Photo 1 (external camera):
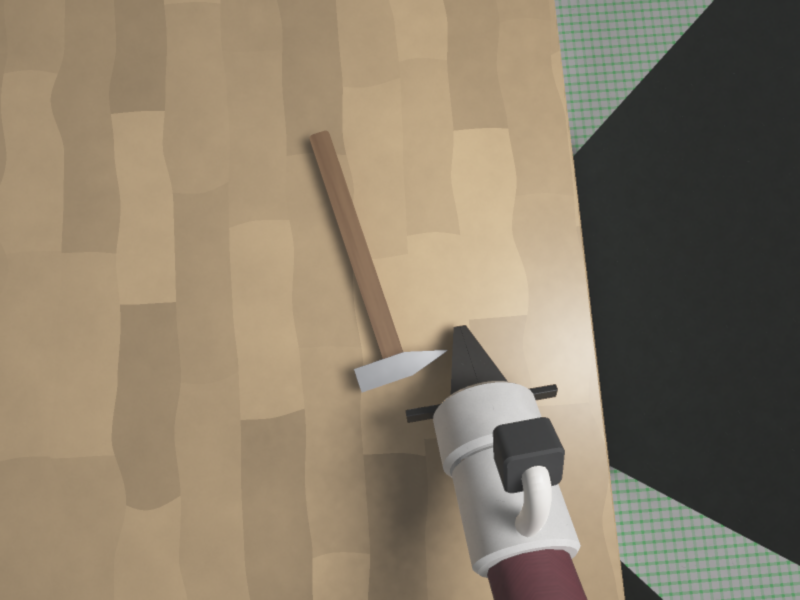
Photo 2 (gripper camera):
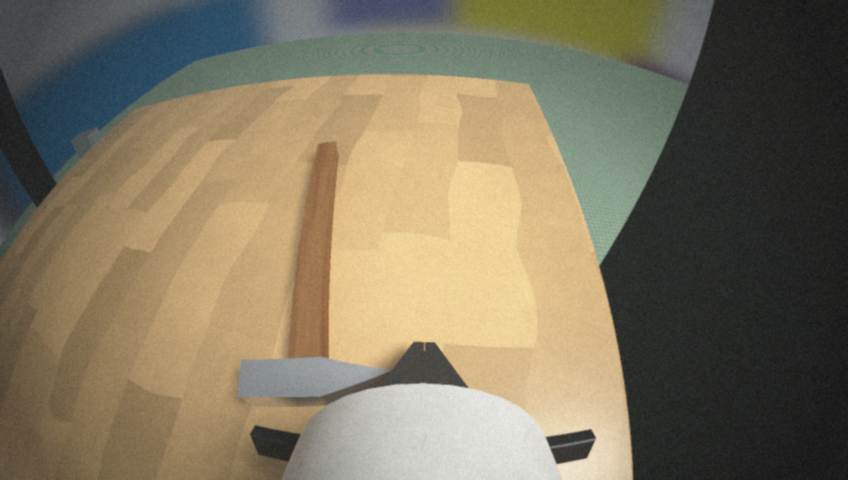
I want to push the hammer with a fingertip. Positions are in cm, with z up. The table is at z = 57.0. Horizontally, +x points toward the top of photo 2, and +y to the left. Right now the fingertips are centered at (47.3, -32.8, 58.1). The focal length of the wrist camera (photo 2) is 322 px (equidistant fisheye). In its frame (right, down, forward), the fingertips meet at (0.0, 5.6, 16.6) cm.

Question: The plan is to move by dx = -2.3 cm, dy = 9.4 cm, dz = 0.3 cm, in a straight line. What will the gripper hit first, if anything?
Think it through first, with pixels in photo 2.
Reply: Path of the gripper's tip: (424, 345) to (252, 370)
Height above the table: 1.1 cm to 1.4 cm
After 0.6 cm, a finger hits the hammer at (391, 370).
Answer: The hammer
